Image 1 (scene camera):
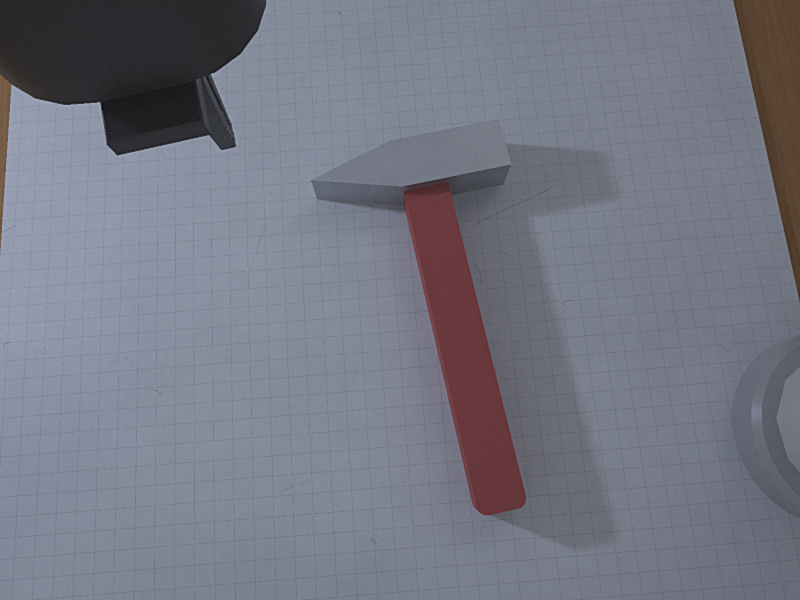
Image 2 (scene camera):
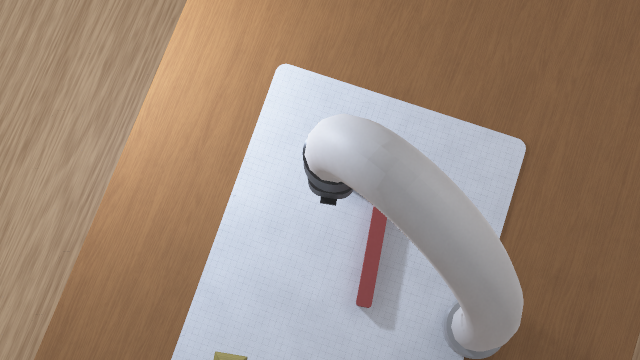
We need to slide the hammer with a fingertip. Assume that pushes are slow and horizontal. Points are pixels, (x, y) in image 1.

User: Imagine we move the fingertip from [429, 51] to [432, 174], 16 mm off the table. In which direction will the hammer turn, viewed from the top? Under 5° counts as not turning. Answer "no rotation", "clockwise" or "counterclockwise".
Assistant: no rotation
